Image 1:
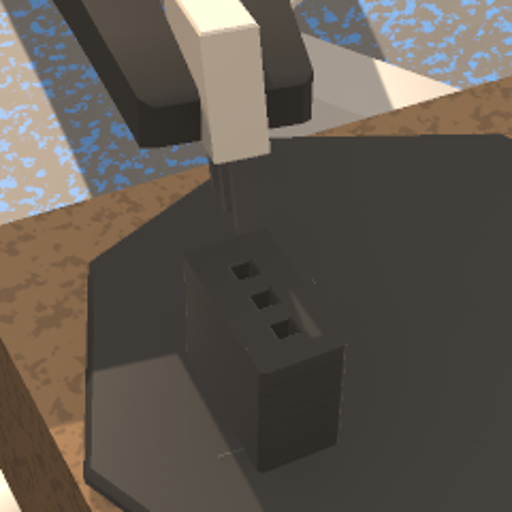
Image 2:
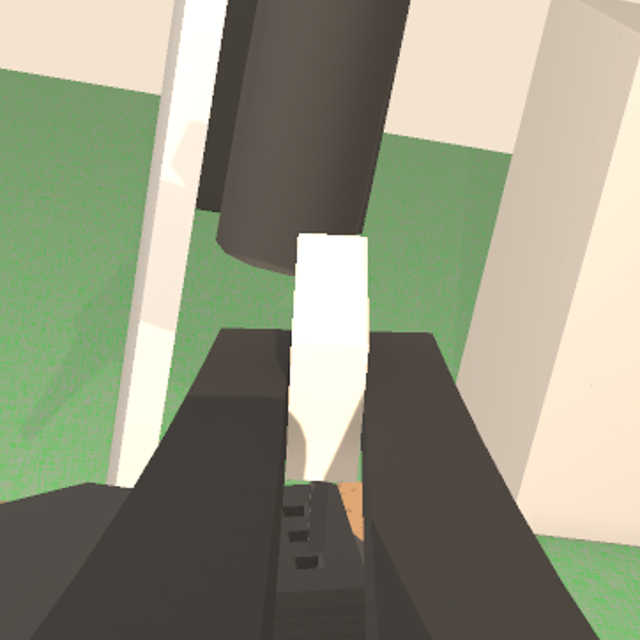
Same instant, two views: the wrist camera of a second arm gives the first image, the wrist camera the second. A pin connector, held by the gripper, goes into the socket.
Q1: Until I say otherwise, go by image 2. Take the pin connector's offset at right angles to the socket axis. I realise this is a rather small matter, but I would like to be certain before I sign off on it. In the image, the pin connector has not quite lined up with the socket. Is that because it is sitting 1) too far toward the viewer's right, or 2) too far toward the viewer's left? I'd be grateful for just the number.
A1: 1

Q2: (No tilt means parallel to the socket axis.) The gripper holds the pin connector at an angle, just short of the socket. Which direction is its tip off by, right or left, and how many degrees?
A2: Left, 2 degrees

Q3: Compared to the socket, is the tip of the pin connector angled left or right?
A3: Left.

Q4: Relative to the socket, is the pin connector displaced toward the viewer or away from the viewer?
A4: Toward the viewer

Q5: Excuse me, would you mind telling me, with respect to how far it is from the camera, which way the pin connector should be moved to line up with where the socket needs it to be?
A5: Farther from the camera

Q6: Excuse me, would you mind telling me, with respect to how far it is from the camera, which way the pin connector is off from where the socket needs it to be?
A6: Too near the camera

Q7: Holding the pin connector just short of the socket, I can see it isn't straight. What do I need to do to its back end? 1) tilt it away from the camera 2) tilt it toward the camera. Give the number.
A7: 1

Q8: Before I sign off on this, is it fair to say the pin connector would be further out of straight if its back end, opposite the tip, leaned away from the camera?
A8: No

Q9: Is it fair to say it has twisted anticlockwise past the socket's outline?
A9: No

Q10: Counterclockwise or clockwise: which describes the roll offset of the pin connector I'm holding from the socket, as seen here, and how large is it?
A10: Clockwise, 9°.
